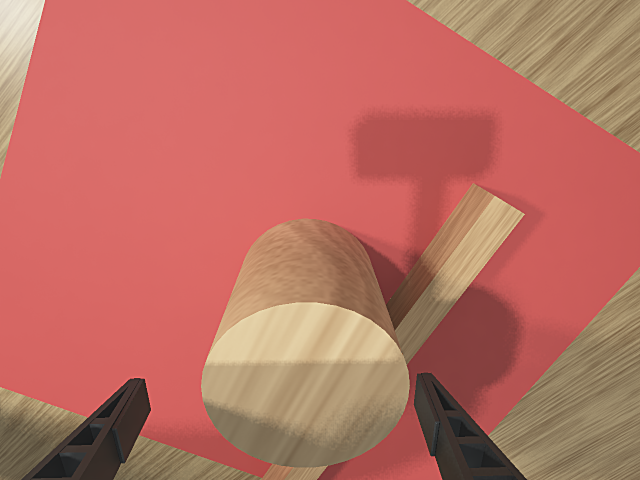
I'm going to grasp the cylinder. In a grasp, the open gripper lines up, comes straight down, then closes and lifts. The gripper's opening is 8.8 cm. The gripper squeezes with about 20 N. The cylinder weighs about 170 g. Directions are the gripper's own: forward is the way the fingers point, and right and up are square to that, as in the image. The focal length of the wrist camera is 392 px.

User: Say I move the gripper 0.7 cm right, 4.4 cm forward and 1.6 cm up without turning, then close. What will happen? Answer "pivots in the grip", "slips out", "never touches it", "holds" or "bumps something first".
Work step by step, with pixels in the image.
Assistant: Open fingertips: (200, 287) and (409, 284)
Their height above the table: 3.5 cm
Way in: clear.
The fingers overlap it by 4.5 cm from their tips.
Width at the pads: 6.4 cm
Once gripped, the pads press on it about 20° from head-on.
Weight: about 170 g
Center of mass: (306, 324), 1.6 cm horizontally from the middle of where it's gripped
The pads can hold that.
Answer: holds
